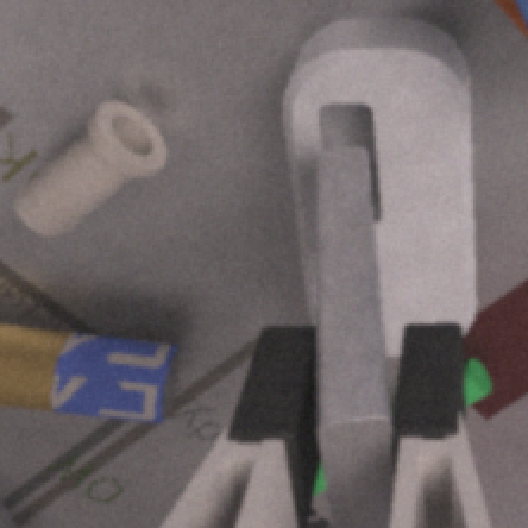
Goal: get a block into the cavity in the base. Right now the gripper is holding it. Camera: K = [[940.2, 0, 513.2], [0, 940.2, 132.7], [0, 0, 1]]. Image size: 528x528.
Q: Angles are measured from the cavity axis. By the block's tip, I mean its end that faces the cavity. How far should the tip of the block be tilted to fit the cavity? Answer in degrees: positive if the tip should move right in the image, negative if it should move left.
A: +8°

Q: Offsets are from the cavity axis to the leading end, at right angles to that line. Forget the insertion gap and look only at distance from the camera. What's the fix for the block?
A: Move it toward the camera.

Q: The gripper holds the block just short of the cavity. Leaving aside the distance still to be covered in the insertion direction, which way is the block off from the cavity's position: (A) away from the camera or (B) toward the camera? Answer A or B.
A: A

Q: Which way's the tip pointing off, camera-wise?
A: Toward the camera.
